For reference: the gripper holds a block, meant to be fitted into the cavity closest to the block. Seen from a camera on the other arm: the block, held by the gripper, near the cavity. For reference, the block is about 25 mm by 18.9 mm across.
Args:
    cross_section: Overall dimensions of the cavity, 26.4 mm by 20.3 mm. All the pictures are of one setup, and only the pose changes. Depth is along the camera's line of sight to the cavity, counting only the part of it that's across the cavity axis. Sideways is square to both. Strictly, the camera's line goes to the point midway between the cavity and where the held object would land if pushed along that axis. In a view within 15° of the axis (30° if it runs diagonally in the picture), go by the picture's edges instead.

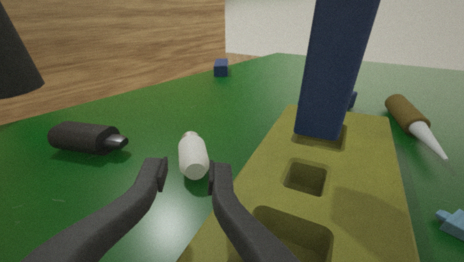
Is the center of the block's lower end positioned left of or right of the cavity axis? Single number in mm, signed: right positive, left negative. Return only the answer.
0.0
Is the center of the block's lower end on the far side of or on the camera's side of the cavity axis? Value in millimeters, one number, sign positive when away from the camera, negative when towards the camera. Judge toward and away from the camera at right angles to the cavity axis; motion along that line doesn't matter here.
0.0
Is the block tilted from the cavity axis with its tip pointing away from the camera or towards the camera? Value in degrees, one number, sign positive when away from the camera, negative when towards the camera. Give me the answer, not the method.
0
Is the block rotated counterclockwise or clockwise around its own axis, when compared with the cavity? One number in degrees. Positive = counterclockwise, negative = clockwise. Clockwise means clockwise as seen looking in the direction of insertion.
0
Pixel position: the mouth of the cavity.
x=306, y=174
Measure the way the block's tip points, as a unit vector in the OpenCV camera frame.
[0.05, 0.83, 0.55]

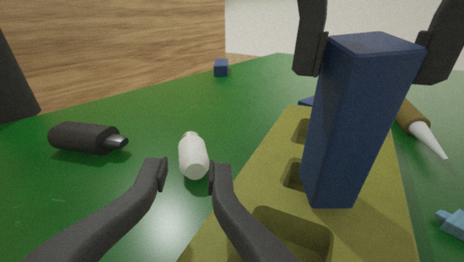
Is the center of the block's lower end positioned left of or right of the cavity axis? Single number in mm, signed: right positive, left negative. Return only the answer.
+9.5
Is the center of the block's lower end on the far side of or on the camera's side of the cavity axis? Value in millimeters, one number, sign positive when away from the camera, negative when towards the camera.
-11.5
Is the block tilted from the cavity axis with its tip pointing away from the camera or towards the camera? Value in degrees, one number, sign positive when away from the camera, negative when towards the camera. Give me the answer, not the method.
+6
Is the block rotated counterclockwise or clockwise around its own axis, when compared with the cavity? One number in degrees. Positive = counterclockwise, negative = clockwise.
+25
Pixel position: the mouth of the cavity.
x=306, y=174
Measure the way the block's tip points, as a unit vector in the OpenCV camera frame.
[0.10, 0.78, 0.62]

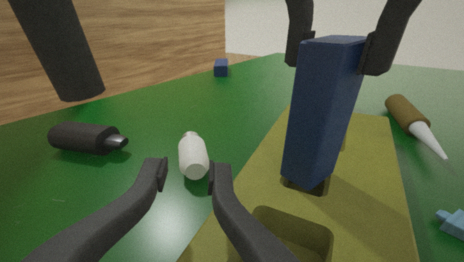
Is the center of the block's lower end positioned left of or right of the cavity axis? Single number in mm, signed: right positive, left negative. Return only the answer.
-0.3
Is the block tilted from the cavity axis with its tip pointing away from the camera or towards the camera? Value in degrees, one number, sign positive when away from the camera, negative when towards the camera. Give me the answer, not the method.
0
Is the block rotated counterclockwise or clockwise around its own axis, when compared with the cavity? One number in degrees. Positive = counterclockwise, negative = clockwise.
-24
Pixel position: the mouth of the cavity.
x=306, y=174
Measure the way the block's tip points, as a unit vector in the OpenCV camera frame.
[0.05, 0.83, 0.55]

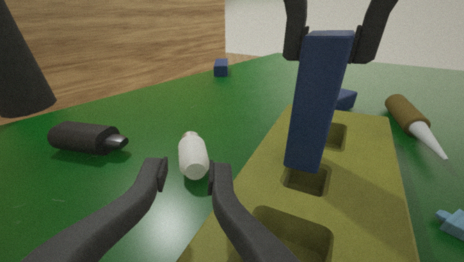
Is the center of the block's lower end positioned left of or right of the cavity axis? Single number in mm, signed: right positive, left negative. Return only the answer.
-3.6
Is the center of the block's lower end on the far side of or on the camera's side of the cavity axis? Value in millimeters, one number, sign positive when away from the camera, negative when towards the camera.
+12.0
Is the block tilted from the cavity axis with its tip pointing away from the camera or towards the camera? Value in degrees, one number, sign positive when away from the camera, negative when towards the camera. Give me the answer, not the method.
0
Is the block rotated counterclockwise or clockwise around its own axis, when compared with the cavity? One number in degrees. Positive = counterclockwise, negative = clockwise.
+1
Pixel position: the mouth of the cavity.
x=306, y=174
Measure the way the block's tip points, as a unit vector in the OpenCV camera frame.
[0.05, 0.83, 0.55]
